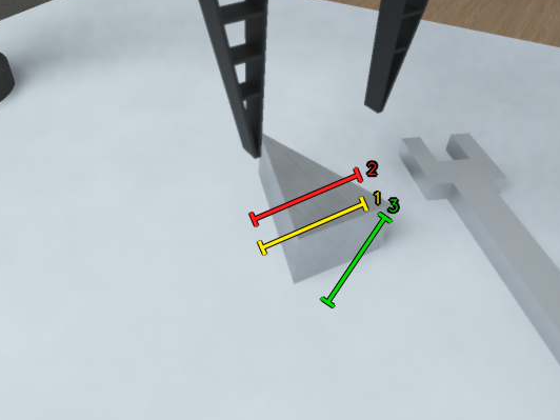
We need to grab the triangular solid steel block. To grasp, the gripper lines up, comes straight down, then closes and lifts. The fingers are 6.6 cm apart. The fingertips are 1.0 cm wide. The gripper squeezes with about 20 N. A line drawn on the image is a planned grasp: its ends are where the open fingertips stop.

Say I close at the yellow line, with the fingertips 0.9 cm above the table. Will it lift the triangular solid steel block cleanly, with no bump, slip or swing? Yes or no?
Yes
